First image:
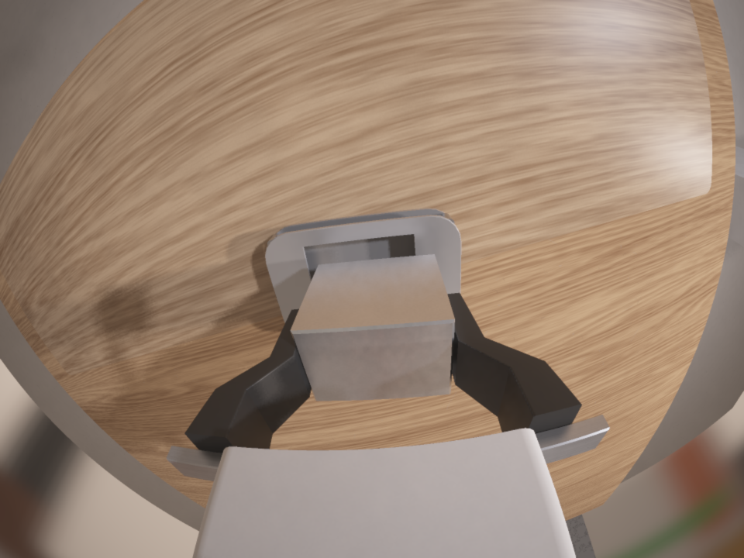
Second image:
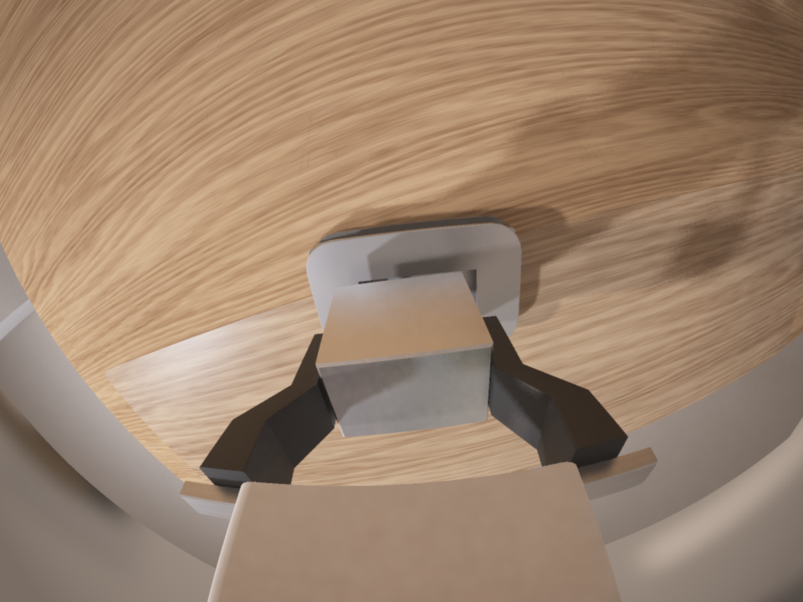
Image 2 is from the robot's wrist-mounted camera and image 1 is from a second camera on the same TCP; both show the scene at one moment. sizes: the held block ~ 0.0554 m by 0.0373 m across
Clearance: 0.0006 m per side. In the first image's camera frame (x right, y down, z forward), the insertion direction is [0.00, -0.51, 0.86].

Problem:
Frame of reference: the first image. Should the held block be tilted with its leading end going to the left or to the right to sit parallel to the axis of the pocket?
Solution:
left
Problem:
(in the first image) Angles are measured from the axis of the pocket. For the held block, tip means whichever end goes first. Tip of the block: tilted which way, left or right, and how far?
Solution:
2° to the right
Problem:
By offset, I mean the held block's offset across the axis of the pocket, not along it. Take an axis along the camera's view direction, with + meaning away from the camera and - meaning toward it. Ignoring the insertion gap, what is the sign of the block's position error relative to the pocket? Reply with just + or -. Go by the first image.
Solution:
+
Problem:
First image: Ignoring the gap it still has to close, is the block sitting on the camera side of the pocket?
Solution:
No
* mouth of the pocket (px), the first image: (362, 274)
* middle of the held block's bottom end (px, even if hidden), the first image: (380, 292)
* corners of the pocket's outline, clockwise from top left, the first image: (302, 246), (414, 233), (418, 299), (317, 309)
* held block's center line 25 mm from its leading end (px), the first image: (378, 322)
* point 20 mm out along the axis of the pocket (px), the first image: (361, 294)
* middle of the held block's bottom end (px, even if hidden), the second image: (403, 314)
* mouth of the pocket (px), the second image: (421, 309)
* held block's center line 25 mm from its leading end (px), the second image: (405, 347)
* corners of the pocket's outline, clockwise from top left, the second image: (357, 281), (476, 269), (477, 335), (371, 346)
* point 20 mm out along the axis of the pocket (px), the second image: (423, 333)
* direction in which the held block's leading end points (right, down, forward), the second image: [-0.04, -0.52, 0.85]
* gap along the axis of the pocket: 11.1 mm
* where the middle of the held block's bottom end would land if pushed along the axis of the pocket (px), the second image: (403, 302)
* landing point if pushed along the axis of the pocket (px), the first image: (379, 281)
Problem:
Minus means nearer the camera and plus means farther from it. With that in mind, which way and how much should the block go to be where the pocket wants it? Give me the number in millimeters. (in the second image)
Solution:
+4.9 mm
